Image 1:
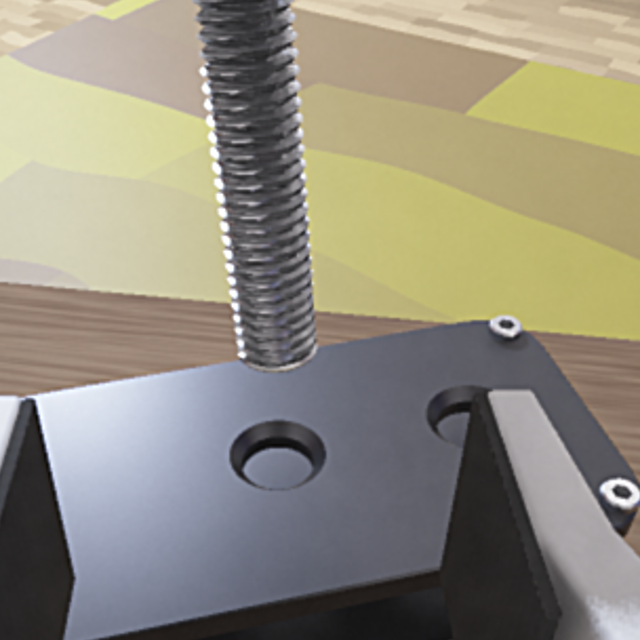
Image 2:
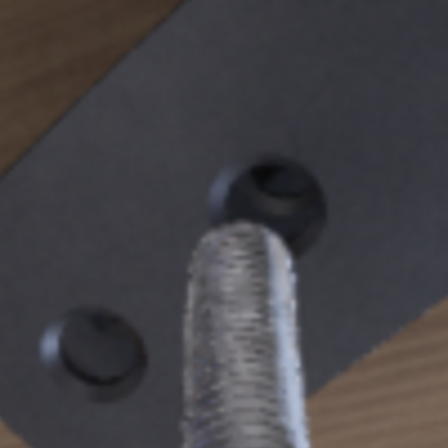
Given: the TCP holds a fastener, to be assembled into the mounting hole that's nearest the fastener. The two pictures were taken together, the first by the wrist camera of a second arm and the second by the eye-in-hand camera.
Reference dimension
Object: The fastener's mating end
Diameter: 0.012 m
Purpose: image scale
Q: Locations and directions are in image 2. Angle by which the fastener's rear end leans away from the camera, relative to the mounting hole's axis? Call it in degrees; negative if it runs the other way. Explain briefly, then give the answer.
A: Tip at (241, 265)
30 mm back along its center line: (242, 407)
If it were straight, that would be at (202, 379)
The difference has a component of 15.2 px further from the camera
At about 9.31 px/mm, that's 15.2 / 9.31 = 1.6 mm
Its rear end leans asin(1.6 / 30) = 3° that way, so its tip points nearer to the camera
Answer: 3

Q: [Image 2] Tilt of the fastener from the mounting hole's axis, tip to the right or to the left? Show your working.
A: Tip at (241, 265)
30 mm back along its center line: (242, 407)
If it were straight, that would be at (202, 379)
The difference has a component of 47.4 px to the right
At about 10.64 px/mm, that's 47.4 / 10.64 = 4.5 mm
Its rear end leans asin(4.5 / 30) = 9° that way, so its tip points to the left
Answer: left

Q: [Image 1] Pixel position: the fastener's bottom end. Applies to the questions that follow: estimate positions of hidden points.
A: (278, 352)

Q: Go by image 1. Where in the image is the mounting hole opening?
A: (277, 454)

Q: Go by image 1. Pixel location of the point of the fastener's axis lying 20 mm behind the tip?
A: (265, 225)

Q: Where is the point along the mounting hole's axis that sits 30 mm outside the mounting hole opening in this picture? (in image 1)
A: (273, 308)

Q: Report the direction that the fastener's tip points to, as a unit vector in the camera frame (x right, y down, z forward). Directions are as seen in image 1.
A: [0.09, 0.79, 0.61]

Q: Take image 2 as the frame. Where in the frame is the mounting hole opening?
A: (267, 210)

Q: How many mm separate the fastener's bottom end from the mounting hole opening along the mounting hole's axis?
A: 22.4 mm

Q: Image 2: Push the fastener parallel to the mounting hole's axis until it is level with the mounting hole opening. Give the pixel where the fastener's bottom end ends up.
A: (261, 207)

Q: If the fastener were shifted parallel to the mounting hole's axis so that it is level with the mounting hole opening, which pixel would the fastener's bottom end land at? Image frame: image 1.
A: (280, 456)
